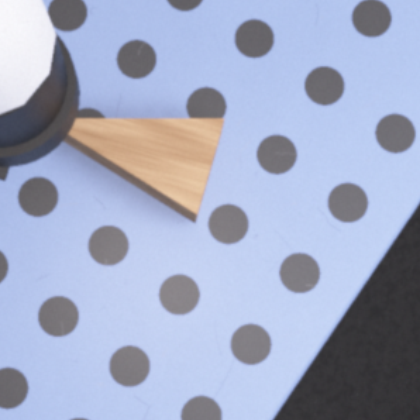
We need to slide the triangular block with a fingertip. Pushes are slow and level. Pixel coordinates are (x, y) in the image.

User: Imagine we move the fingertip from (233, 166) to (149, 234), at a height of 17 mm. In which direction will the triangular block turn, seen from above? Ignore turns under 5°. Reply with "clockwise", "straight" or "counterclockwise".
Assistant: clockwise
